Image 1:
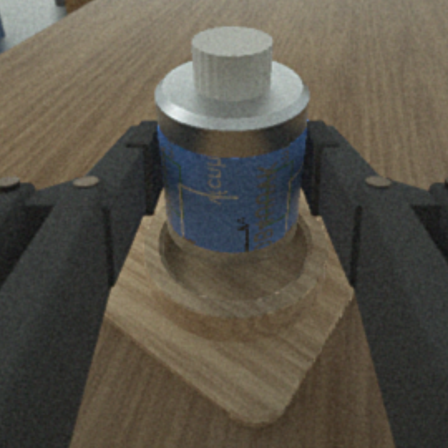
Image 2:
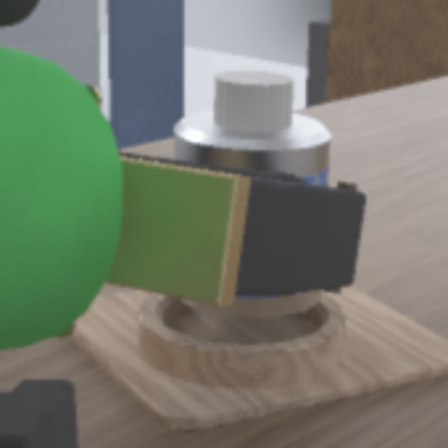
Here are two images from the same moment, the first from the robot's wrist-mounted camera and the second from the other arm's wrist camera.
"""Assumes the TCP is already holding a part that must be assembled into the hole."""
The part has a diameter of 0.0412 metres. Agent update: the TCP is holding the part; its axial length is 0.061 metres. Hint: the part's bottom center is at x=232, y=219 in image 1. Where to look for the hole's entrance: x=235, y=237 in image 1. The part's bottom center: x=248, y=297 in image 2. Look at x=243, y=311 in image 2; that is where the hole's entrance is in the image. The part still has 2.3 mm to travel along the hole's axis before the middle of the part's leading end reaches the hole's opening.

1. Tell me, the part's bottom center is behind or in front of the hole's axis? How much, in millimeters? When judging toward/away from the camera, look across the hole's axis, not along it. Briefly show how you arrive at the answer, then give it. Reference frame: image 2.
Image 2: bottom at x=248, y=297, hole at x=243, y=311
Image 1: bottom at x=232, y=219, hole at x=235, y=237
Let g be the gap along the axis, d the offset away from image 2's camera, and s the offset to the right in image 2
s ≈ 1.3 mm
In image 2 it looks 4.0 mm out along the axis: 0.93 g + 0.36 d = 4.0
In image 1 it looks -1.0 mm across the axis (right is positive): -0.43 d + 0.9 s = -1.0
Solving: g = 2.3 mm, d = 5.0 mm
Final answer: Behind, 5.0 mm

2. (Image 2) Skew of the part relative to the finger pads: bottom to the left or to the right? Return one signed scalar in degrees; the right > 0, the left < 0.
0
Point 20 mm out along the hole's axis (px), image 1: x=235, y=186
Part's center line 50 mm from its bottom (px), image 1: x=232, y=78
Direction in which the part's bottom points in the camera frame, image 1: [0.00, 0.86, 0.51]
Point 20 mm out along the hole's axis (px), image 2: x=244, y=242
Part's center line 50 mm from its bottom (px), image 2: x=253, y=118
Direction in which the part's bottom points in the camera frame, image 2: [-0.06, 0.91, 0.40]
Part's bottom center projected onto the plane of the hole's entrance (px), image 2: x=247, y=304
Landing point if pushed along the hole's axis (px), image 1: x=232, y=225

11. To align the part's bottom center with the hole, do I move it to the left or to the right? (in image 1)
Right
